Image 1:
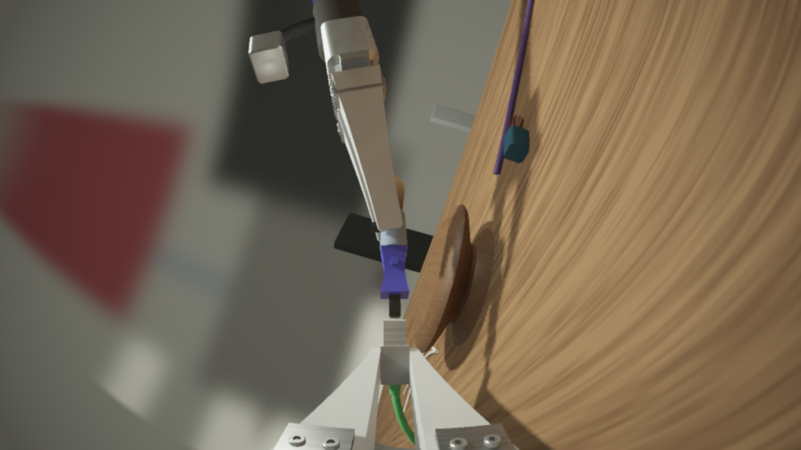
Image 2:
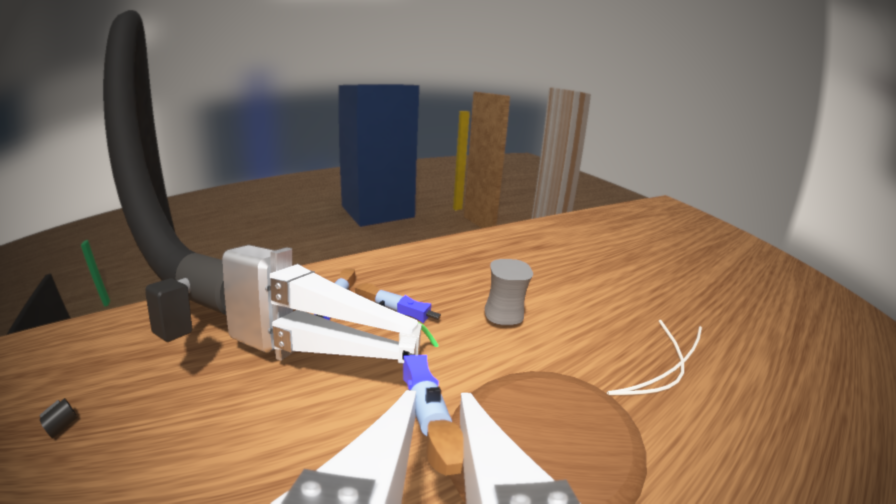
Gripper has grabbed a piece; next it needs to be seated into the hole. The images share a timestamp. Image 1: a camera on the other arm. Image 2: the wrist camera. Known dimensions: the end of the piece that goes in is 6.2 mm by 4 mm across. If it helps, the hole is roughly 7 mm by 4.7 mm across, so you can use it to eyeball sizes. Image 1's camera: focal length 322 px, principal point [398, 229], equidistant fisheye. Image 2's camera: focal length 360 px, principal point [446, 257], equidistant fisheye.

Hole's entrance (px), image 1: [394, 319]
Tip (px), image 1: [394, 317]
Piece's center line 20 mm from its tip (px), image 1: [394, 281]
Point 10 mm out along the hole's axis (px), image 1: [394, 300]
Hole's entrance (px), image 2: [406, 355]
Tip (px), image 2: [411, 357]
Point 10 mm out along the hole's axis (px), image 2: [404, 363]
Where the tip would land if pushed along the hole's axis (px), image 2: [411, 356]
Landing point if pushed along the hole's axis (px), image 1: [394, 319]

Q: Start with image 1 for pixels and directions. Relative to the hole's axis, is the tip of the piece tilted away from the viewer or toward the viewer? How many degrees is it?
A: Toward, 16°

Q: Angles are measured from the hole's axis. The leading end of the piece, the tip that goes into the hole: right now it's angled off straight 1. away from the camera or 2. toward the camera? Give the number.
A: 2

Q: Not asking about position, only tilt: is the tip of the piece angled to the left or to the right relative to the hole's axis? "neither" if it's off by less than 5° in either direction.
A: neither

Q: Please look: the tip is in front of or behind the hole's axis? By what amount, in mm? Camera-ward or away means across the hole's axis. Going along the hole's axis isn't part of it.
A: Behind, 3 mm
